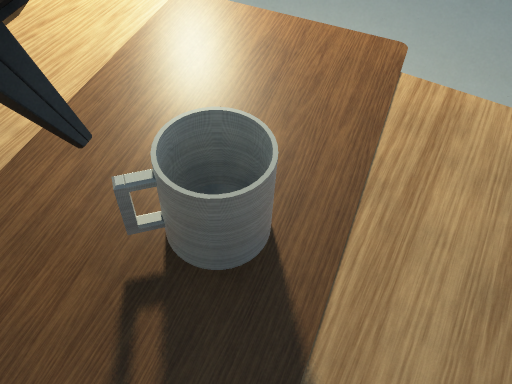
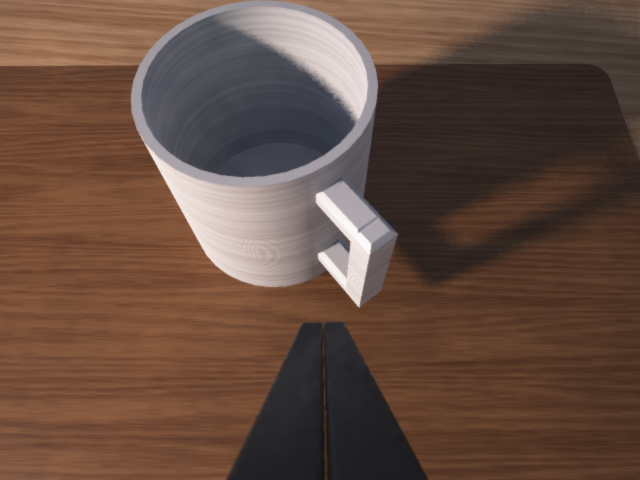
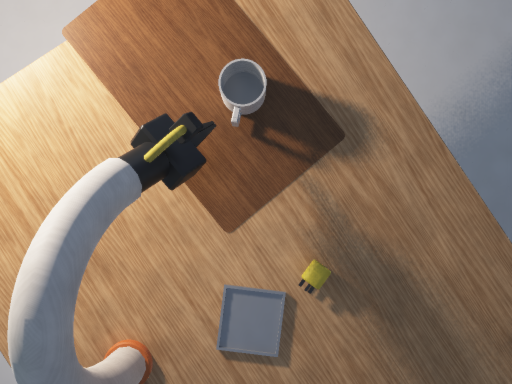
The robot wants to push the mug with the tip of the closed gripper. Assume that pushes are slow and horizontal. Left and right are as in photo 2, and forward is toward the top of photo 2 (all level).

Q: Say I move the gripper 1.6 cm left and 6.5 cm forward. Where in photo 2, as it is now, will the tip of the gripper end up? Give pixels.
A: (273, 140)

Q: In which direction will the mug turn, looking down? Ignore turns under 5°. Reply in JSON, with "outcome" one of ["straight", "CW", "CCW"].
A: {"outcome": "straight"}

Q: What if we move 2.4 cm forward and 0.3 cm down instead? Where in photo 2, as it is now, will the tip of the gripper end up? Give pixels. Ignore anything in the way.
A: (322, 256)

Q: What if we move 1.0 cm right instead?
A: (360, 330)

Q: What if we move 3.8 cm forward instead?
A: (322, 209)

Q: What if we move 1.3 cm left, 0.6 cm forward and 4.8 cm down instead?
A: (288, 349)

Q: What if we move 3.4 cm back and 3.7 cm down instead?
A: (324, 468)

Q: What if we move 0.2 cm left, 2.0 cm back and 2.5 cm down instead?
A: (316, 417)

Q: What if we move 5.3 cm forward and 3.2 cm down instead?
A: (323, 217)
